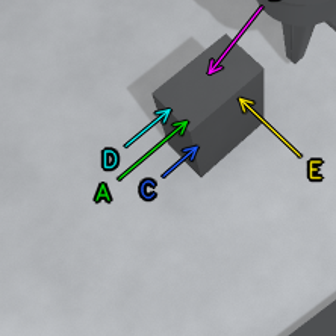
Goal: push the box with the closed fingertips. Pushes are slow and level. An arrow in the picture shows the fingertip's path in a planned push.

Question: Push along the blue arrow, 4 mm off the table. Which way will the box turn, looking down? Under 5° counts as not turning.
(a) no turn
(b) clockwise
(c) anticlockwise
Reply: a
